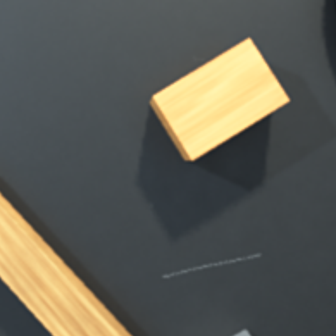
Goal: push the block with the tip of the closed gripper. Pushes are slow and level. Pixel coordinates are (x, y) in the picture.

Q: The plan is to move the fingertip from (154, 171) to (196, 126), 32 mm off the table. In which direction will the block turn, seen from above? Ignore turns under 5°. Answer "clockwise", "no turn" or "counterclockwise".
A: no turn
